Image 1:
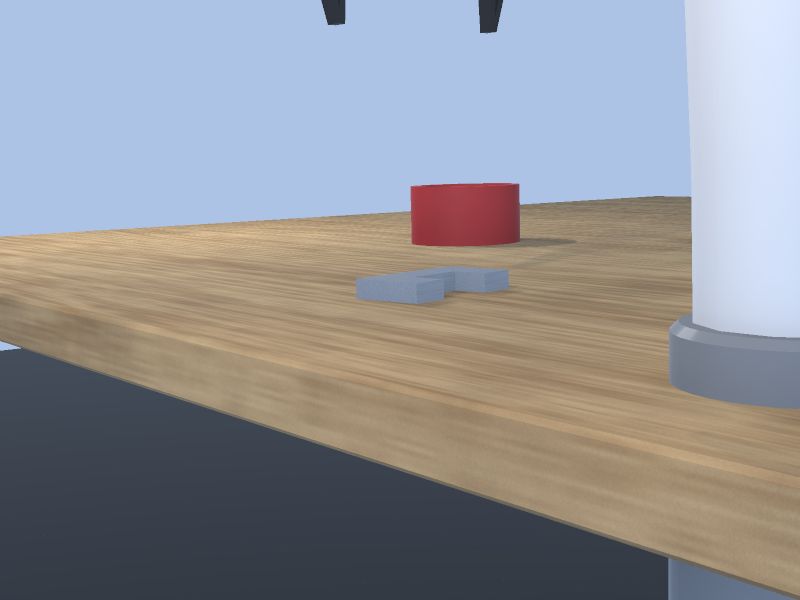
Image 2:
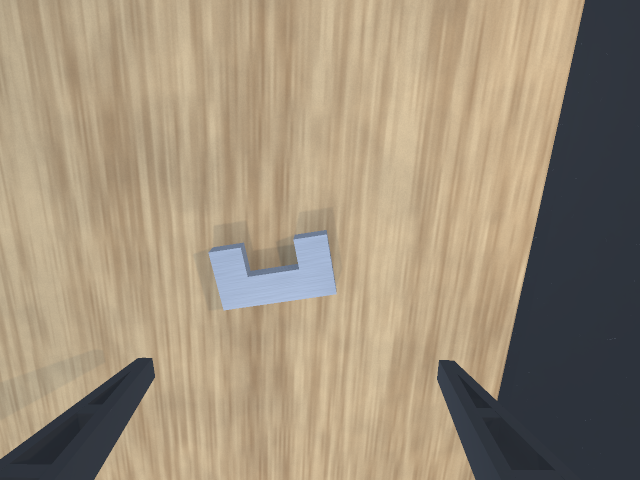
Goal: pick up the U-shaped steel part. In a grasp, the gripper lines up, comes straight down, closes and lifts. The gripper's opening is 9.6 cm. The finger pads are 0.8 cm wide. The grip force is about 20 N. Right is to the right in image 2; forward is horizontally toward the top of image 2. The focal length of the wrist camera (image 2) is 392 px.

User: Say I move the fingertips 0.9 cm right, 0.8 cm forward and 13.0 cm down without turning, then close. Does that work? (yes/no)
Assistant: no
